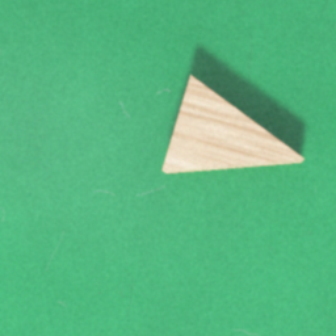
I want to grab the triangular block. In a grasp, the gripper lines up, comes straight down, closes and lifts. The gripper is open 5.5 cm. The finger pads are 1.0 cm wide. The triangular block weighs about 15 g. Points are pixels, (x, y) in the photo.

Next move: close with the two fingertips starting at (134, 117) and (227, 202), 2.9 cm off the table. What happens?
The fingers miss it, and close on air.
